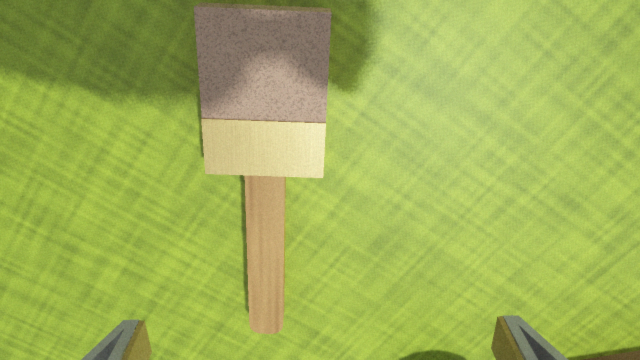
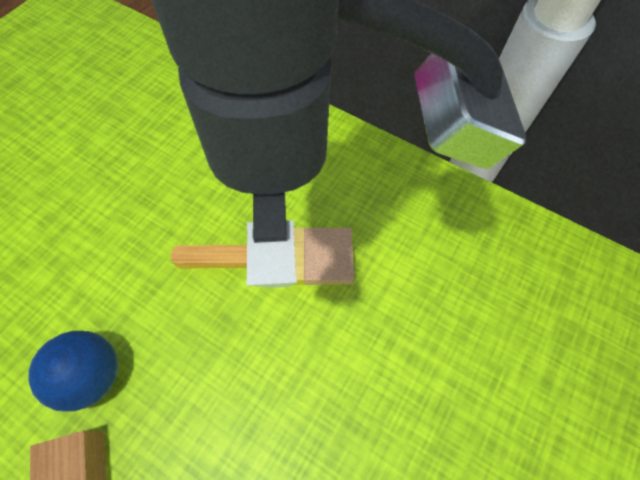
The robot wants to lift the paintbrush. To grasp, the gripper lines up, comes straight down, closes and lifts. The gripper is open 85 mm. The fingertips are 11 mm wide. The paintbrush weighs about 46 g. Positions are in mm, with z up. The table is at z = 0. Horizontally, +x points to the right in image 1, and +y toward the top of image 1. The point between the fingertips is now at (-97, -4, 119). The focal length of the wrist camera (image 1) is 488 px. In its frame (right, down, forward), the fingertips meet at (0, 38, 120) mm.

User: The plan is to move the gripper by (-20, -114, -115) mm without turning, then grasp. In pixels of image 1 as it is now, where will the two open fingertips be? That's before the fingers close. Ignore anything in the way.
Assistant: (207, 335) and (358, 334)

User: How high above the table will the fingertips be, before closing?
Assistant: 4 mm

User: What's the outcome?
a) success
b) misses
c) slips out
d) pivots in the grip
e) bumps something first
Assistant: b

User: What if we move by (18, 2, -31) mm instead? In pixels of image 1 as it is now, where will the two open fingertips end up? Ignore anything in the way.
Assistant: (238, 254) and (520, 251)

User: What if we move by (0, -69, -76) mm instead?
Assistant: (225, 325) and (414, 323)
